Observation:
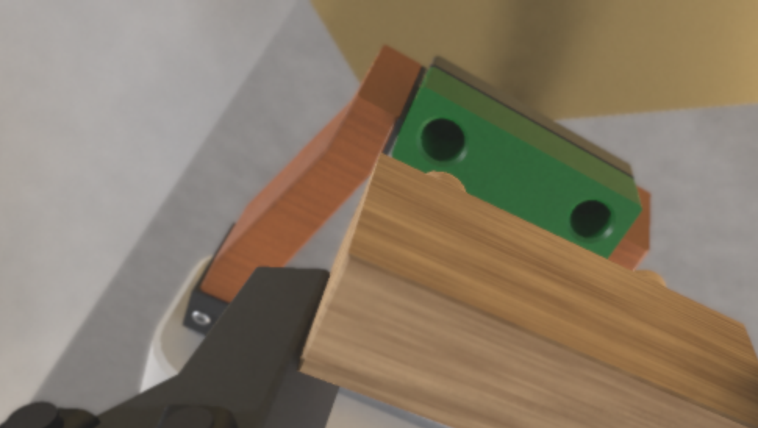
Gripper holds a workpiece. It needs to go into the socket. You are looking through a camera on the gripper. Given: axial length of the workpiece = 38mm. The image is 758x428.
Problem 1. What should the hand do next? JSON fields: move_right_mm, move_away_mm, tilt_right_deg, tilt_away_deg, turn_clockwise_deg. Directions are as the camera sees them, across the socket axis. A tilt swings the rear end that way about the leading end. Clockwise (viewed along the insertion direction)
{"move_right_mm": -4.6, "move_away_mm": 9.2, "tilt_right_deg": -1, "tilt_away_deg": -2, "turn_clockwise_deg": 1}

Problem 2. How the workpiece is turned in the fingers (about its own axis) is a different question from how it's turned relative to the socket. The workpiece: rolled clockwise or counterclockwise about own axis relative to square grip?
clockwise
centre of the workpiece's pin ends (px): (543, 245)
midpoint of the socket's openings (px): (519, 182)
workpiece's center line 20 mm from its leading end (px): (548, 318)
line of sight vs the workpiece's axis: 30°

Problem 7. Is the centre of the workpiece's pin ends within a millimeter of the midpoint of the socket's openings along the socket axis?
no
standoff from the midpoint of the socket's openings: 45.2 mm
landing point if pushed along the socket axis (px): (542, 140)
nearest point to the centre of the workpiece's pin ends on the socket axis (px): (513, 295)
